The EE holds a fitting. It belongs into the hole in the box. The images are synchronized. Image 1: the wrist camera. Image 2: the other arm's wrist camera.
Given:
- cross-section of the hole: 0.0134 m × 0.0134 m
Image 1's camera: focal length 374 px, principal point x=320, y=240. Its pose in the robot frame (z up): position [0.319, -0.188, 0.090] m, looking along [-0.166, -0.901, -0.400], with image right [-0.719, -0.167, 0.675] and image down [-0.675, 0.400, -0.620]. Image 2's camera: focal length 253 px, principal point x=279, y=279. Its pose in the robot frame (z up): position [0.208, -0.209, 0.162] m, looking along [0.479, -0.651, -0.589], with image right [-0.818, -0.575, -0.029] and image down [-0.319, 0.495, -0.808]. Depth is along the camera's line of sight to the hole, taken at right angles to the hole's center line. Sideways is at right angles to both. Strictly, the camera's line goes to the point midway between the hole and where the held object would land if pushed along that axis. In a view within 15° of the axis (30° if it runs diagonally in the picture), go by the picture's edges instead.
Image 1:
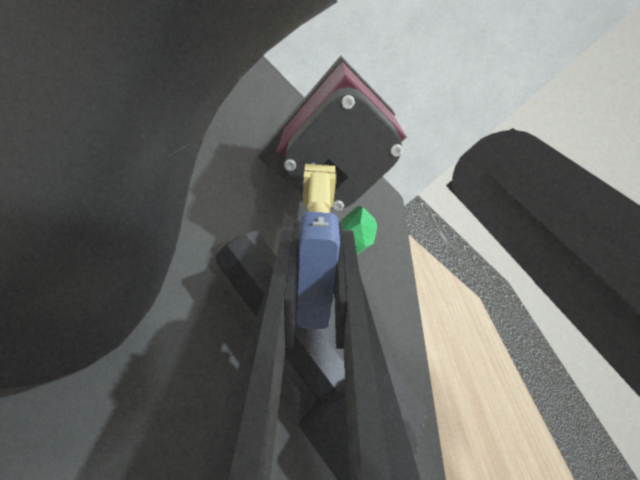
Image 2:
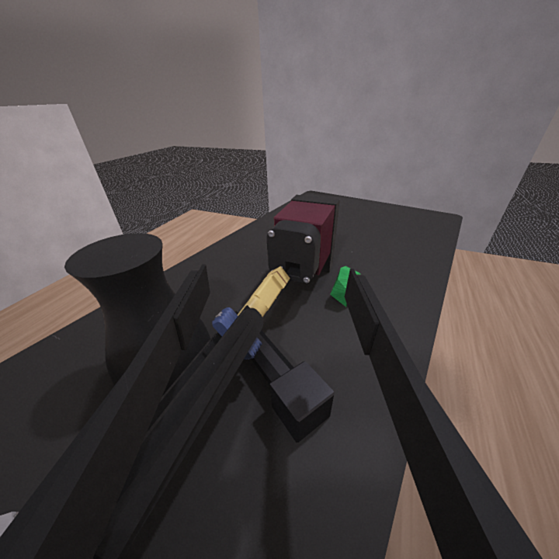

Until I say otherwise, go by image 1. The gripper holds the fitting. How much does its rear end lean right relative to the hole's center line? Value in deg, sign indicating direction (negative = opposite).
0.0
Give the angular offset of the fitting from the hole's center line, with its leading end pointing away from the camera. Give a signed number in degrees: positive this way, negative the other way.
0.0
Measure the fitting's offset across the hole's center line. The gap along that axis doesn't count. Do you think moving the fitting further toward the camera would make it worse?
Yes
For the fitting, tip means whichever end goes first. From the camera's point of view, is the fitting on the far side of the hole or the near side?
The near side
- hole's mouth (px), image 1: x=328, y=178
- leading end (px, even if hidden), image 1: x=319, y=178
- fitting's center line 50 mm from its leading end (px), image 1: x=317, y=237
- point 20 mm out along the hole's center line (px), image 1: x=329, y=196
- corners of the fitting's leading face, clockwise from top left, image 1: x=306, y=164, x=334, y=166, x=331, y=191, x=304, y=189
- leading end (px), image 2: x=280, y=274
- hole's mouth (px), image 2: x=292, y=269
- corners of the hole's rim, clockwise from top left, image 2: x=285, y=261, x=299, y=264, x=299, y=277, x=285, y=274
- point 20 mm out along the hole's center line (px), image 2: x=283, y=282
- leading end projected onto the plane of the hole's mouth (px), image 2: x=285, y=267
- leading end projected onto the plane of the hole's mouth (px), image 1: x=319, y=168
